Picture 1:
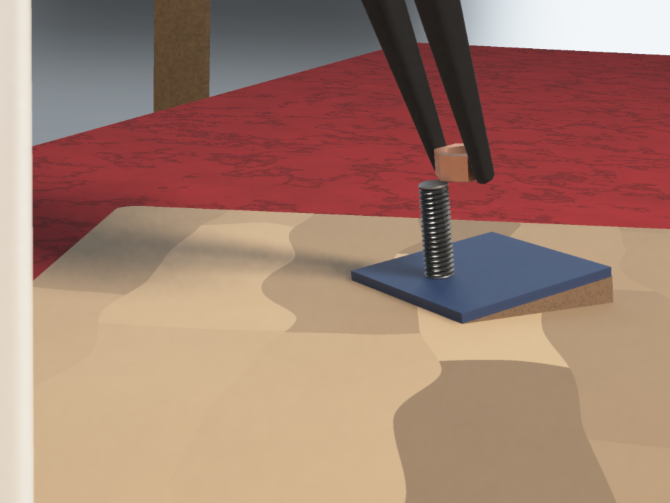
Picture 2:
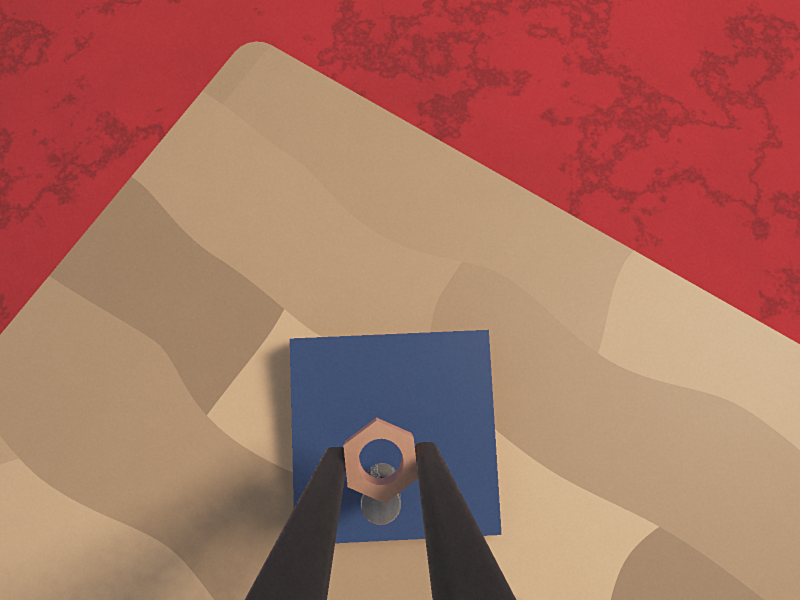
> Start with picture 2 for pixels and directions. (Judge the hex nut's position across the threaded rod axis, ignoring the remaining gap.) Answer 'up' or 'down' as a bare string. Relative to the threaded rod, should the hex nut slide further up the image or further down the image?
down
